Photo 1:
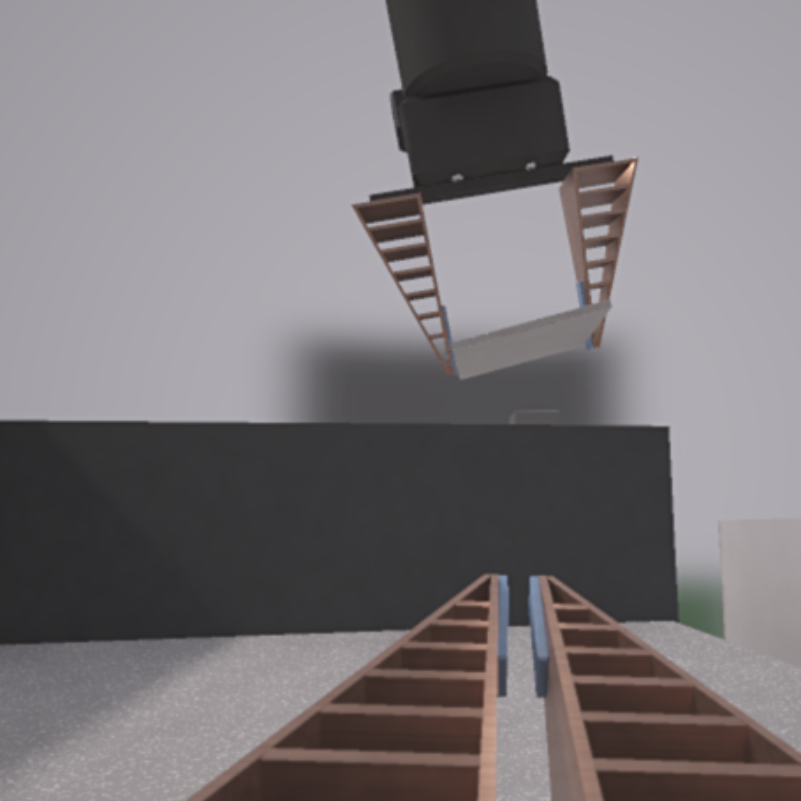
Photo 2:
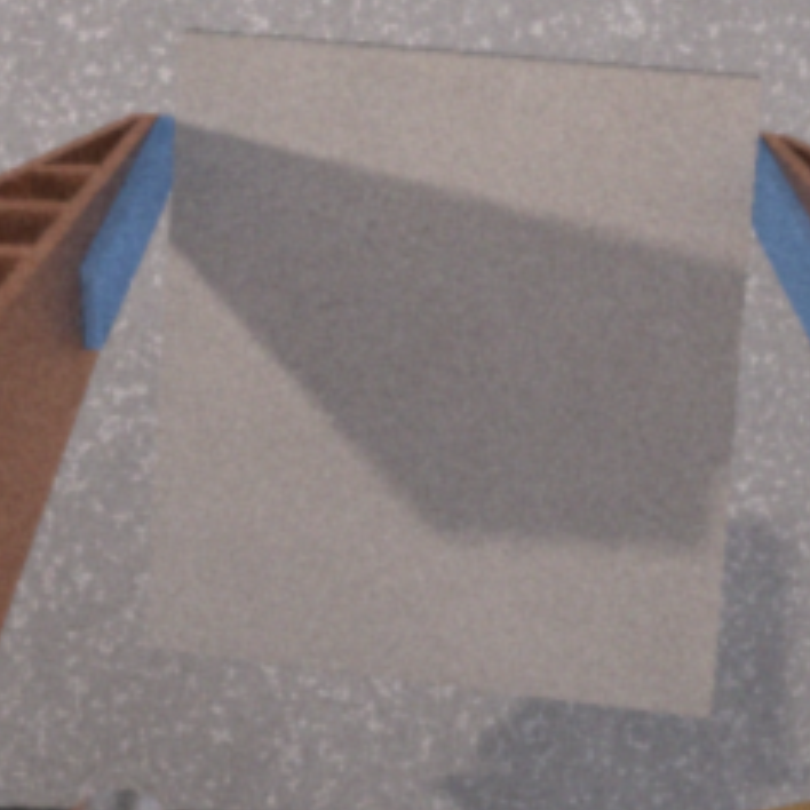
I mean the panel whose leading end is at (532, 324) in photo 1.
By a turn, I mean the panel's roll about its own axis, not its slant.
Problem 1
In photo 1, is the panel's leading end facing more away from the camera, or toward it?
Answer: toward

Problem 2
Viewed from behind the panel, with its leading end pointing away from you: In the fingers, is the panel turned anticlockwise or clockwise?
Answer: clockwise

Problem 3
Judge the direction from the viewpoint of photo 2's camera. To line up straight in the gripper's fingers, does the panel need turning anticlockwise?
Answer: yes
